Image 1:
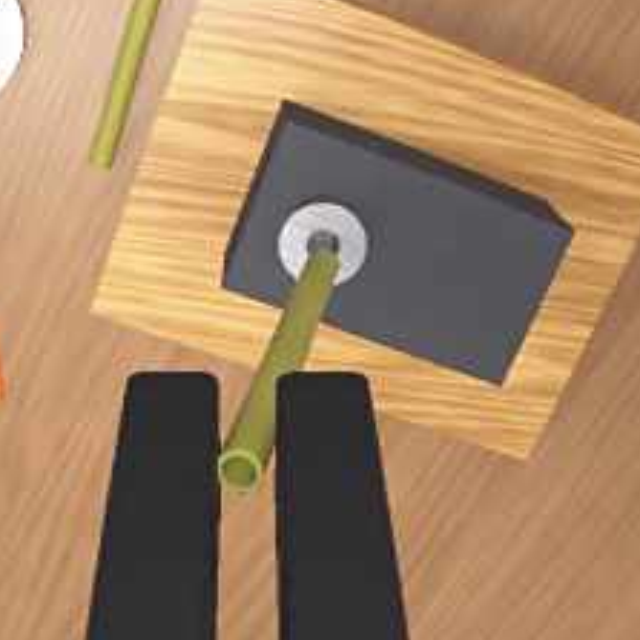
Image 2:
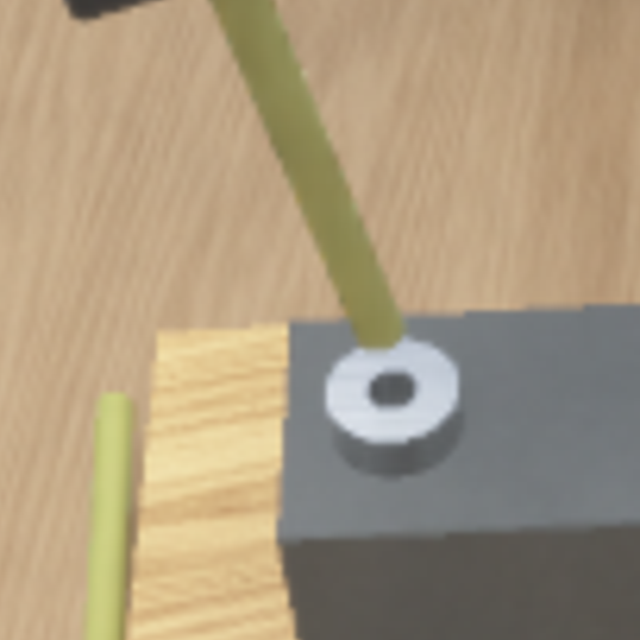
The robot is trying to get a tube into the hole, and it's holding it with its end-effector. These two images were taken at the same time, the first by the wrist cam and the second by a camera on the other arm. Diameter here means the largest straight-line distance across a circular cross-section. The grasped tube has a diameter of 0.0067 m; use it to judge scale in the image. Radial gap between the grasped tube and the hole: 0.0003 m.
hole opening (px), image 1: (322, 245)
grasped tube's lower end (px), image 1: (322, 264)
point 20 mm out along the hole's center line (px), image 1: (328, 275)
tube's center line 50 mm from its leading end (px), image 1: (280, 368)
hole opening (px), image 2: (392, 389)
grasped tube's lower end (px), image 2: (380, 332)
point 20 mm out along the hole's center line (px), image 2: (377, 281)
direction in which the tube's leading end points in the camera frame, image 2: [0.26, 0.42, 0.87]
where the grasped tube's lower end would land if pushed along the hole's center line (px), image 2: (389, 393)
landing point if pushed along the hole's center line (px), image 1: (319, 247)
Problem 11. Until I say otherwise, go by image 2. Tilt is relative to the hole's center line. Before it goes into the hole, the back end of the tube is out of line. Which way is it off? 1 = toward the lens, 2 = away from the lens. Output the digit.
1
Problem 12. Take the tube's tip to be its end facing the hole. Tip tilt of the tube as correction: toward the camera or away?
As correction, the tip should be tilted 5° toward the camera.
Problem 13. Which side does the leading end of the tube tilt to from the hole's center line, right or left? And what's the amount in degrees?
right, 10°
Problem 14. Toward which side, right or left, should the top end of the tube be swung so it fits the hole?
right
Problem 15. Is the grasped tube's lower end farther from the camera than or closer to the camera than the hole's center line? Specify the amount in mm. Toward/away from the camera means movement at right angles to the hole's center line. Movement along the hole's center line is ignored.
closer, 0.5 mm
